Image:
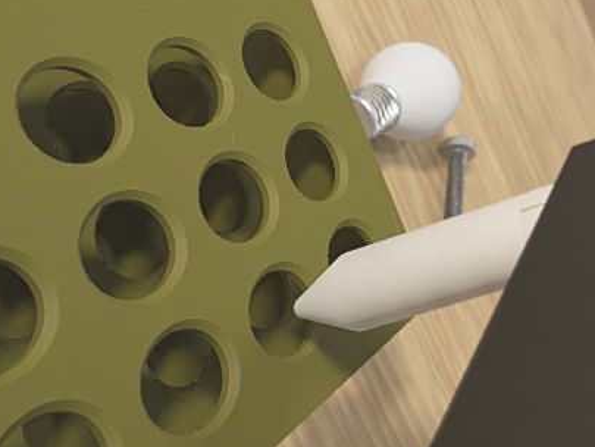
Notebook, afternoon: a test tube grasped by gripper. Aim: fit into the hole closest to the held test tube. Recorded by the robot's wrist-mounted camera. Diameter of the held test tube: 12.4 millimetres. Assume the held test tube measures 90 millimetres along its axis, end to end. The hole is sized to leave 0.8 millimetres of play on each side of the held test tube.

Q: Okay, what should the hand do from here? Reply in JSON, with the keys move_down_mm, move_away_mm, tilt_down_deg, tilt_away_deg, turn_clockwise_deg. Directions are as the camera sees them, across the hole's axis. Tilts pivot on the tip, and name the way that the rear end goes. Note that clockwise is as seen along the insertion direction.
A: {"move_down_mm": -0.2, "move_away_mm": 0.2, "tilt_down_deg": 0, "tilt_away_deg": 0, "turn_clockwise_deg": 0}
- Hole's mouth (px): x=288, y=310
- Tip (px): x=301, y=308
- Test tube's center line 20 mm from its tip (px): x=402, y=276
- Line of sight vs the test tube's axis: 47.5°
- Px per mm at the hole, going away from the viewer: 4.7
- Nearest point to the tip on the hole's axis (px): x=302, y=306
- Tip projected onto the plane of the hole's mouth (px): x=287, y=312
